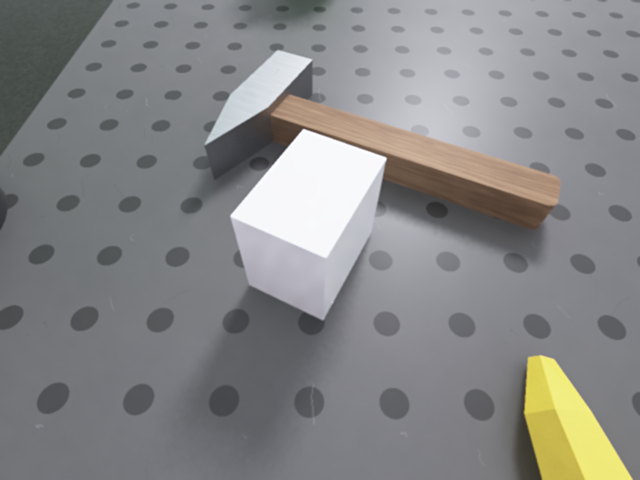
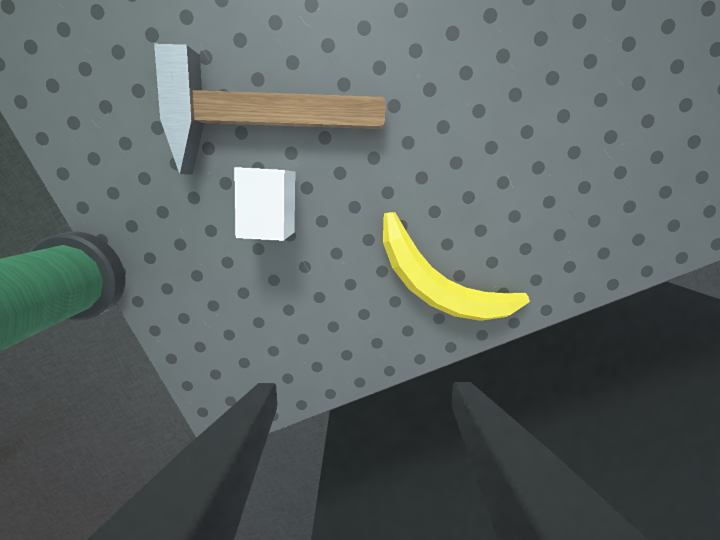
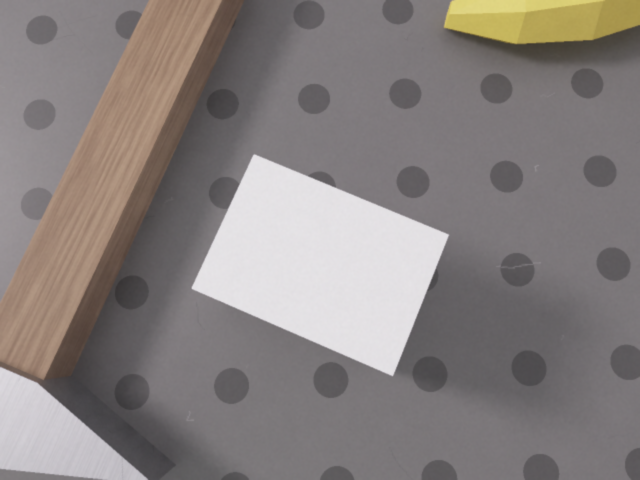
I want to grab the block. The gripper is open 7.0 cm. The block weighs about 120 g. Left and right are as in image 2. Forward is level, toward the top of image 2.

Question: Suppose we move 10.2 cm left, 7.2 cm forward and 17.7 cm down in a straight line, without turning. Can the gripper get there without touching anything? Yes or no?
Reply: Yes
